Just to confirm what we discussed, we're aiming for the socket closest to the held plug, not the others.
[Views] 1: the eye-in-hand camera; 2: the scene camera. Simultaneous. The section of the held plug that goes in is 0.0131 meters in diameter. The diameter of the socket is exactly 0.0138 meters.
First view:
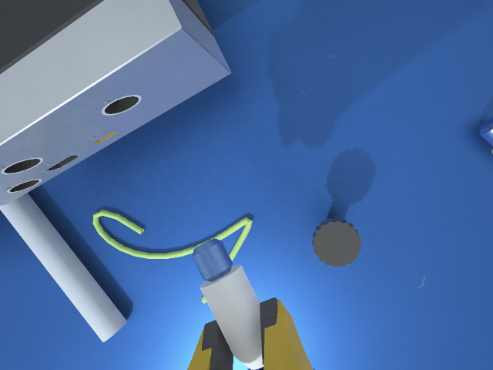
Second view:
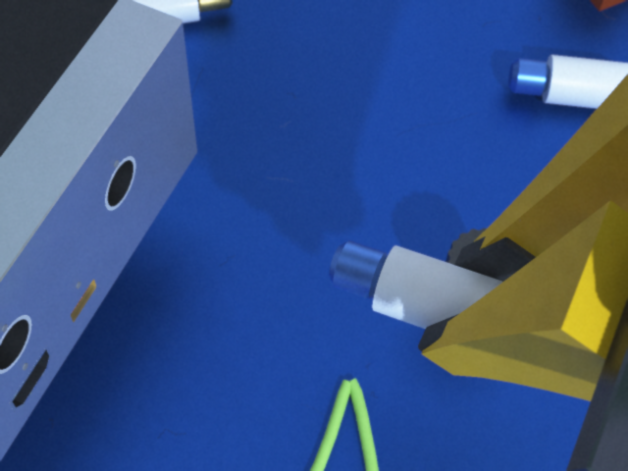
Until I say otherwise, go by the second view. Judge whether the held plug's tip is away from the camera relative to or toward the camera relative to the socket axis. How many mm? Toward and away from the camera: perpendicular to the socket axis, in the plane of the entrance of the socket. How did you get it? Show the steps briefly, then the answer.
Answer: The second view: tip at (335, 261), socket at (120, 183)
The first view: tip at (204, 243), socket at (121, 105)
Let g be the gap along the axis, d the offset away from the second view's camera, and s the offset downward in the second view
s ≈ -3.2 mm
In the second view it looks 59.4 mm out along the axis: 0.93 g + 0.37 d = 59.4
In the first view it looks 4.2 mm across the axis (right is positive): 0.8 d - 0.6 s = 4.2
Solving: g = 62.7 mm, d = 2.8 mm
Answer: away, 2.8 mm
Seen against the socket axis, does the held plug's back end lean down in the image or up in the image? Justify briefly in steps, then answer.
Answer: Tip at (335, 261)
30 mm back along its center line: (443, 298)
If it were straight, that would be at (440, 305)
The difference has a component of 7.6 px up in the image
At about 3.87 px/mm, that's 7.6 / 3.87 = 2.0 mm
Its back end leans asin(2.0 / 30) = 4° that way, so its tip points down in the image
Answer: up
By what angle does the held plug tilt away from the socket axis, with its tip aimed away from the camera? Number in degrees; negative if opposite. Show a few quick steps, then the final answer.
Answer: If it were straight, the held plug would be seen about 81° from end-on
It's seen about 78° from end-on
Its back end leans 81 - 78 = 3° toward the camera, so its tip points away from the camera
Answer: +3
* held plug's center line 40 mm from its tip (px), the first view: (250, 336)
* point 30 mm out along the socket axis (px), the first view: (157, 174)
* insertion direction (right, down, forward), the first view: [-0.45, -0.89, -0.03]
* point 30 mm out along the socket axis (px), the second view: (218, 224)
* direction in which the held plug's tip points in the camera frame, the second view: [-0.92, -0.31, 0.24]
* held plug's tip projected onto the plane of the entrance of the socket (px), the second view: (128, 174)
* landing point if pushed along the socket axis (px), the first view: (131, 100)
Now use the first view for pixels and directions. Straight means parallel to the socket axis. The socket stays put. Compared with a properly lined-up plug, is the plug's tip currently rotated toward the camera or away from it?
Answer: The tip is rotated 5° away from the camera.
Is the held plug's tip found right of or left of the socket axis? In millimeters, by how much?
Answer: right, 4.2 mm
